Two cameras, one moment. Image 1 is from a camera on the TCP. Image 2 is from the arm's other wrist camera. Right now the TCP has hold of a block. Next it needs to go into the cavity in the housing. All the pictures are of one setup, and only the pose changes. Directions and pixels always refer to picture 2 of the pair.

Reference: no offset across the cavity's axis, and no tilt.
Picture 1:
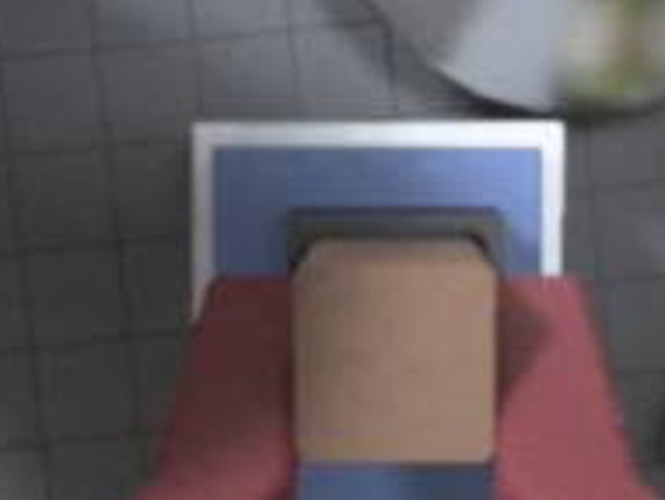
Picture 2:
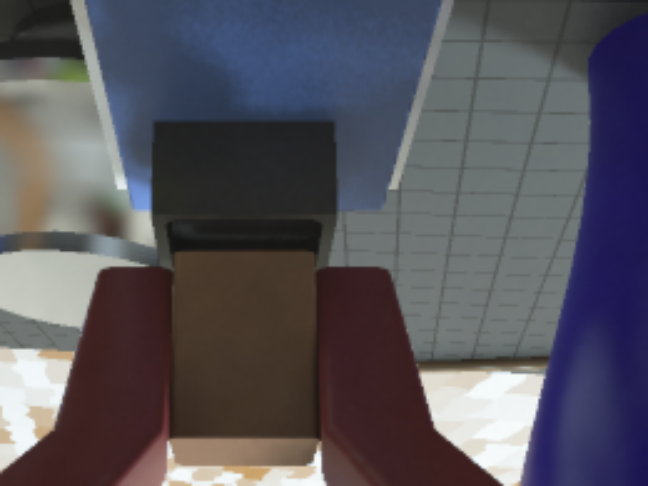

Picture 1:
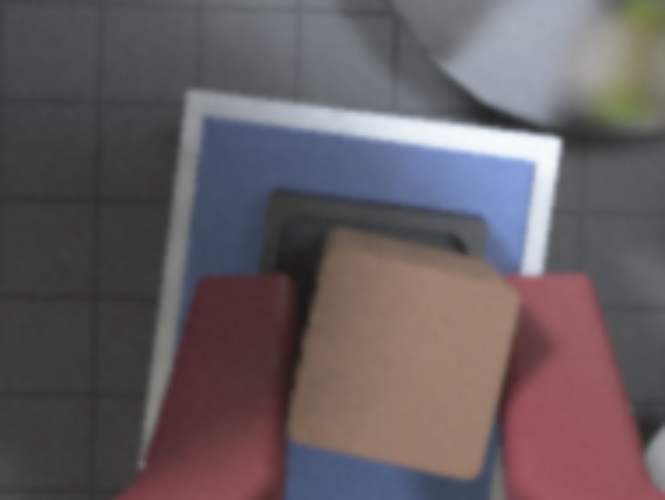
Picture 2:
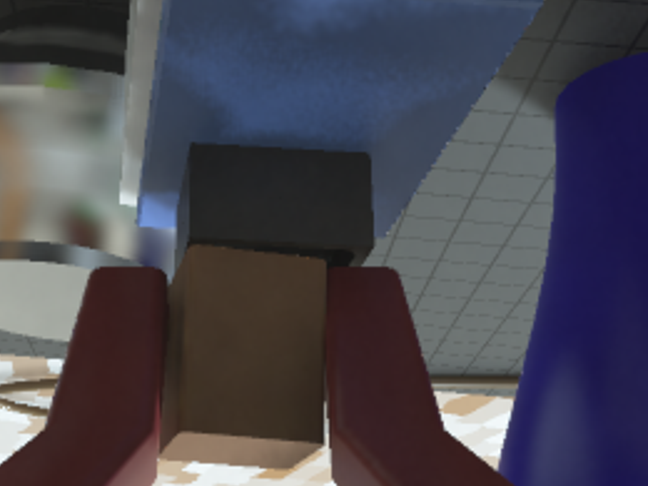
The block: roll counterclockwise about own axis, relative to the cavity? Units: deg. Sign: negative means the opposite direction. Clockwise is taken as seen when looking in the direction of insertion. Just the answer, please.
-5
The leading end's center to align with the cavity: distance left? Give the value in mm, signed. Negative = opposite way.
-3
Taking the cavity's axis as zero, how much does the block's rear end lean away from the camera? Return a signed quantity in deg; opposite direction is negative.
0
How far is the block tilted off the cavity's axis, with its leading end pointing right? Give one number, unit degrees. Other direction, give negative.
2
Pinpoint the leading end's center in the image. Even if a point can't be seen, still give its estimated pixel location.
(244, 274)
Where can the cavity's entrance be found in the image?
(268, 273)
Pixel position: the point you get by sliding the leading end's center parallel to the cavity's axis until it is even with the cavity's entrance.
(244, 270)
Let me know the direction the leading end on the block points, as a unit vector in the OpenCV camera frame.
[0.04, -0.92, 0.40]
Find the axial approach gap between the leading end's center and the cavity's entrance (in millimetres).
0

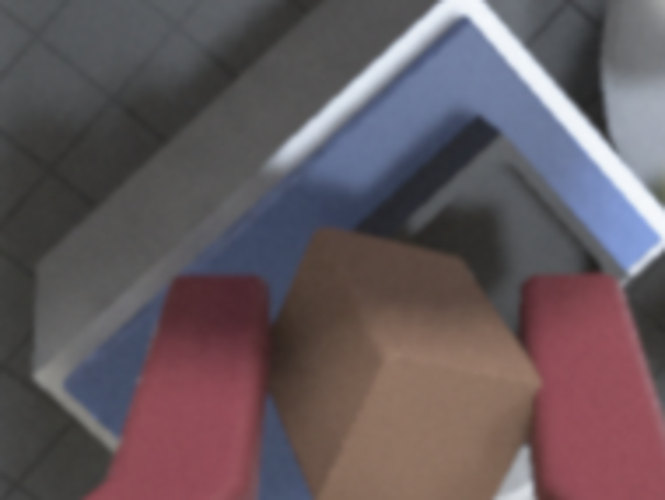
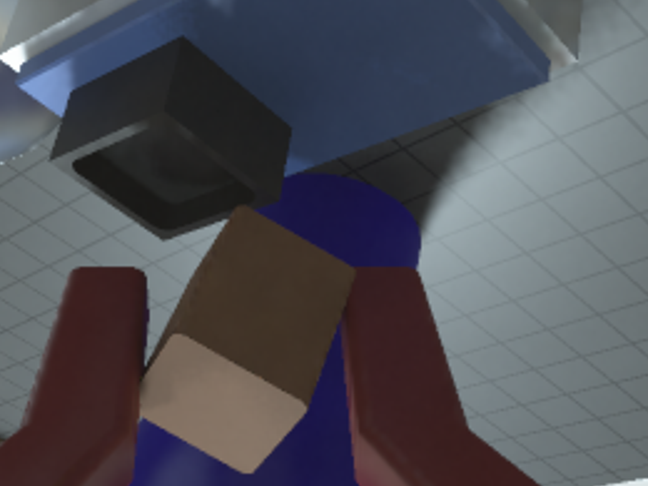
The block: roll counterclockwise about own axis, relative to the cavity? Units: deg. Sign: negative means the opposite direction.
28
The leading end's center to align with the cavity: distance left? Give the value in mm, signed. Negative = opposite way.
16
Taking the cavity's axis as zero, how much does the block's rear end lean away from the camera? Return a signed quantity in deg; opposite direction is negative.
-15
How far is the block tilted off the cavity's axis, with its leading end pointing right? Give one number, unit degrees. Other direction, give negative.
11
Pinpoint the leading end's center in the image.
(271, 275)
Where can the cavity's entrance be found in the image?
(163, 181)
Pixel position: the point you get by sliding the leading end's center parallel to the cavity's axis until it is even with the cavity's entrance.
(284, 198)
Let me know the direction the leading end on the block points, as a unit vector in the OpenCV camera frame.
[0.31, -0.61, 0.73]
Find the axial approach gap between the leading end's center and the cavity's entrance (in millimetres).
12

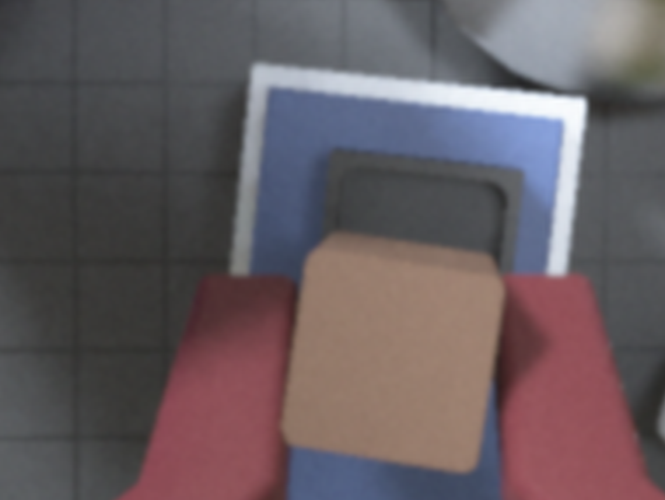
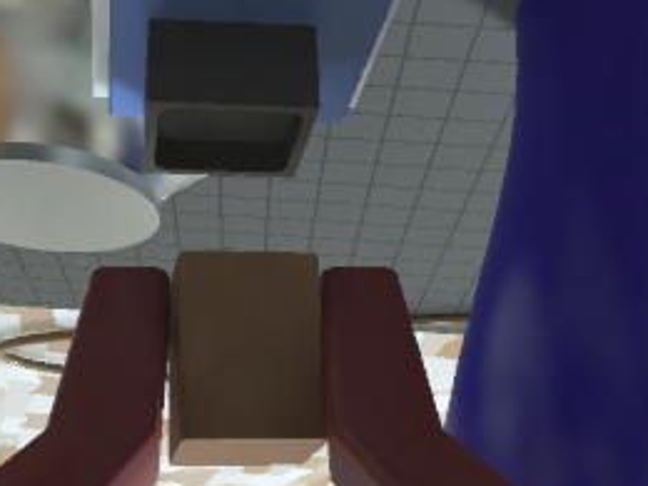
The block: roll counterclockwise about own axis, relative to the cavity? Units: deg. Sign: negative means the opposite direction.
-2
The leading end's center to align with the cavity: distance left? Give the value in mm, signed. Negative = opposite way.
2
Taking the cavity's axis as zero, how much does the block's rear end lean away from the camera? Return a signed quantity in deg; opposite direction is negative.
0
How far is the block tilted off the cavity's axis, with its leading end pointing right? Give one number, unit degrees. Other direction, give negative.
-1
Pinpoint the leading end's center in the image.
(239, 274)
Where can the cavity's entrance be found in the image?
(225, 142)
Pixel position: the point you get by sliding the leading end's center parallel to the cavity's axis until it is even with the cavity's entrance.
(237, 125)
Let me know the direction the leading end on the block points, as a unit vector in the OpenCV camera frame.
[-0.03, -0.92, 0.39]
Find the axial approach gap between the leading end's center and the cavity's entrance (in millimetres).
21

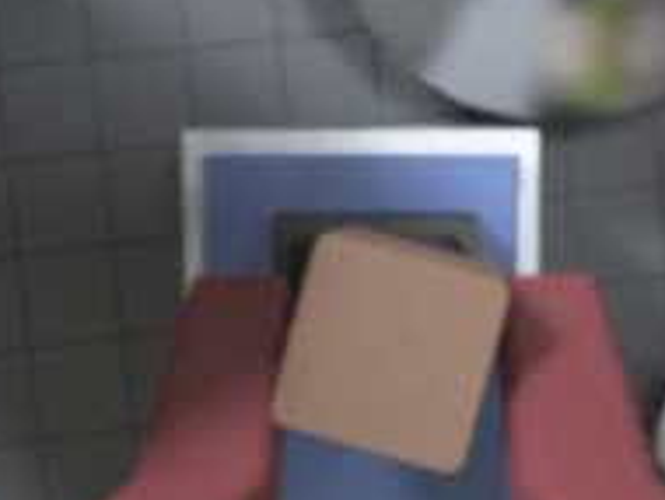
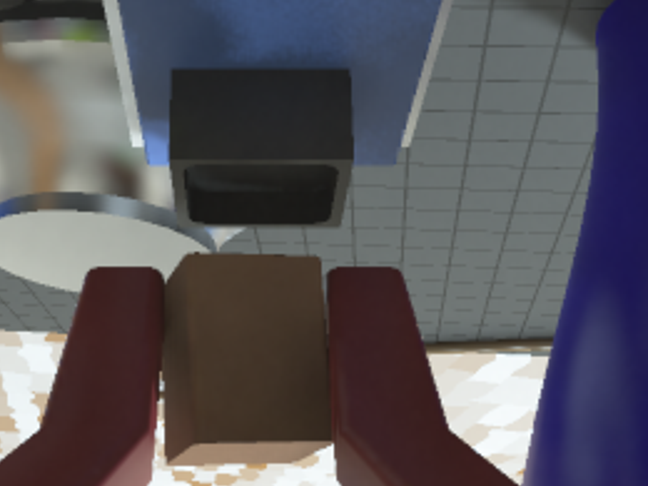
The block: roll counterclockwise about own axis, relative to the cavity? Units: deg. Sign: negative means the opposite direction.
-15
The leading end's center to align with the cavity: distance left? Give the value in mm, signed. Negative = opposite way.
-3
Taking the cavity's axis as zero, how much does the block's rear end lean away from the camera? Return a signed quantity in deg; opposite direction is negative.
3
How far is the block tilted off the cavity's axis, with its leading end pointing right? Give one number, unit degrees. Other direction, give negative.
-3
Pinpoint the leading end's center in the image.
(237, 274)
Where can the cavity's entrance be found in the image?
(260, 195)
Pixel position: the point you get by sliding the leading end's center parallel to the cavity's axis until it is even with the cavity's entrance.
(237, 198)
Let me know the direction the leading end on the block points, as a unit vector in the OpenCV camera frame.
[-0.06, -0.93, 0.35]
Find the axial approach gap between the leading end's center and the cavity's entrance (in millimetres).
10
